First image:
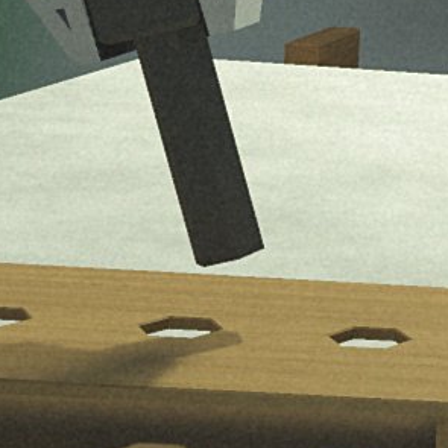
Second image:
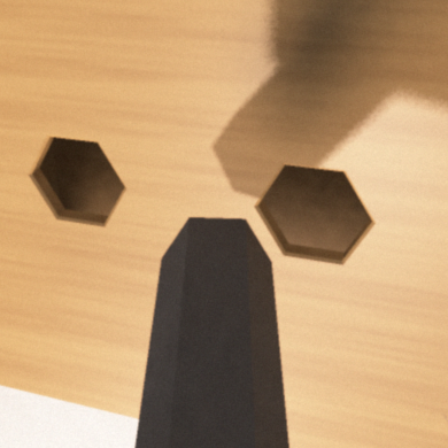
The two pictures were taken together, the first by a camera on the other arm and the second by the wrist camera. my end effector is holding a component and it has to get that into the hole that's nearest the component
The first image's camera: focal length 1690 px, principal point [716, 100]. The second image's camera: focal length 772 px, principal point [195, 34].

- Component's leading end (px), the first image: [230, 256]
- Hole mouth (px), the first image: [179, 326]
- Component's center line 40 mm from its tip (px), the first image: [165, 21]
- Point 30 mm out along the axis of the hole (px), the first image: [185, 148]
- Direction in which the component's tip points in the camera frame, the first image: [0.22, 0.96, 0.14]
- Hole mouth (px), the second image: [313, 214]
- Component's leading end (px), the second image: [216, 260]
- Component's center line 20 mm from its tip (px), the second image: [213, 401]
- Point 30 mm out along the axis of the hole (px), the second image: [244, 397]
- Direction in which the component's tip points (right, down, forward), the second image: [0.04, -0.30, 0.95]
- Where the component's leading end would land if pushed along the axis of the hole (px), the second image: [247, 201]
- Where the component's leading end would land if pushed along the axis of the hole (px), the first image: [227, 329]
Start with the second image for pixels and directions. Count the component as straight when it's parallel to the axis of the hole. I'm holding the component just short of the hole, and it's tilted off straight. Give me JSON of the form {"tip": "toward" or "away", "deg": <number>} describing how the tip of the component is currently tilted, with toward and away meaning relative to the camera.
{"tip": "away", "deg": 6.6}
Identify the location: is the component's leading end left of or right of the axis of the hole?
Left
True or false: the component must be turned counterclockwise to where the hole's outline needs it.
True
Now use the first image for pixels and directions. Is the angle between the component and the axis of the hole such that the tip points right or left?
Right
